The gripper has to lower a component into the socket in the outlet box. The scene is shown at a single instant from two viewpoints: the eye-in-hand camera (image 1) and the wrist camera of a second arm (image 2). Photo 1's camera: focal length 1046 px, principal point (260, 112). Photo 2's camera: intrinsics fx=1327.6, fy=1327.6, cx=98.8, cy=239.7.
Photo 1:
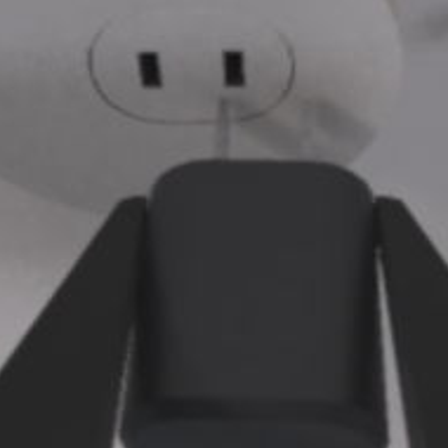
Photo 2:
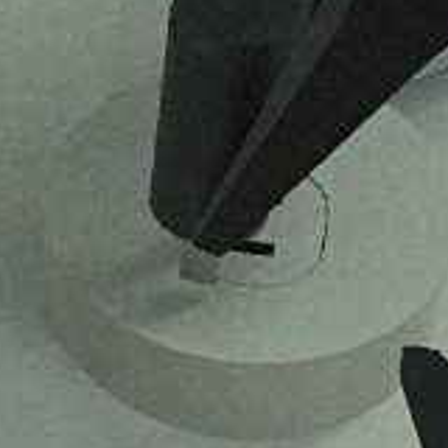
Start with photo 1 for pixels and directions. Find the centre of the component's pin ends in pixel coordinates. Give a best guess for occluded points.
(265, 110)

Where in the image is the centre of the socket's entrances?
(191, 70)

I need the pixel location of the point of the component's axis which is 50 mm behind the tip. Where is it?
(254, 399)

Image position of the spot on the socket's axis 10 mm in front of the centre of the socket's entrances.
(189, 120)

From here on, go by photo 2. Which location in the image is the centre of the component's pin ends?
(203, 253)

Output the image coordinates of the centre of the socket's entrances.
(256, 221)

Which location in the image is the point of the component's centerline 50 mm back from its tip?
(240, 22)

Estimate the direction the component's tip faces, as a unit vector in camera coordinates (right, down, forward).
[-0.05, 0.68, 0.73]

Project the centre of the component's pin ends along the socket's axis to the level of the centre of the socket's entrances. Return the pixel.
(203, 260)

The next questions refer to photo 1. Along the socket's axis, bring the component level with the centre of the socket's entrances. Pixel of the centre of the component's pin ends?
(265, 102)

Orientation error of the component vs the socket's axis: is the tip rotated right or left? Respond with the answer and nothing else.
right

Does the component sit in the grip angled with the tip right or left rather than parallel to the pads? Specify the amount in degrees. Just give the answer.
right, 2°

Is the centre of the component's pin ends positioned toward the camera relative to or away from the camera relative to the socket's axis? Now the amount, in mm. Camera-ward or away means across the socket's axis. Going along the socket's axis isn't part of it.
away, 7.1 mm

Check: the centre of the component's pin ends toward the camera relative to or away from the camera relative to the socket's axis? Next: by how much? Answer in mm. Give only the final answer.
away, 7.1 mm

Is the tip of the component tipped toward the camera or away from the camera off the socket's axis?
away

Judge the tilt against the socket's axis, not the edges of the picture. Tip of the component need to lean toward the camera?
Yes

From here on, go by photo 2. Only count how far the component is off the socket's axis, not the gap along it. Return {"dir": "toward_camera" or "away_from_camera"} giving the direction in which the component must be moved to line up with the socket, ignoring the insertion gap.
{"dir": "away_from_camera"}

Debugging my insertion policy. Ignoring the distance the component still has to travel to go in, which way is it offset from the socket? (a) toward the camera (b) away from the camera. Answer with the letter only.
a
